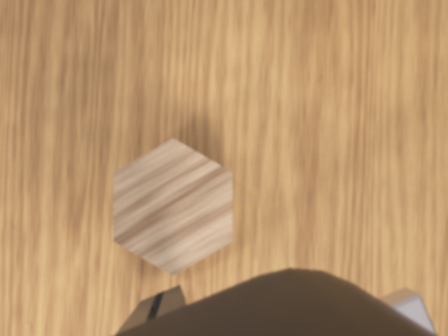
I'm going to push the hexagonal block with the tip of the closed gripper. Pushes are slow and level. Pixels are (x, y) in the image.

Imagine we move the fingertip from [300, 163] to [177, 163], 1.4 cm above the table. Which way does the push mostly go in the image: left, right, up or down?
left

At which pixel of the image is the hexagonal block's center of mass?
[174, 205]

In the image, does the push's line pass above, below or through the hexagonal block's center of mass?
Above it

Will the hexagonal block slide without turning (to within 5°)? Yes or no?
No
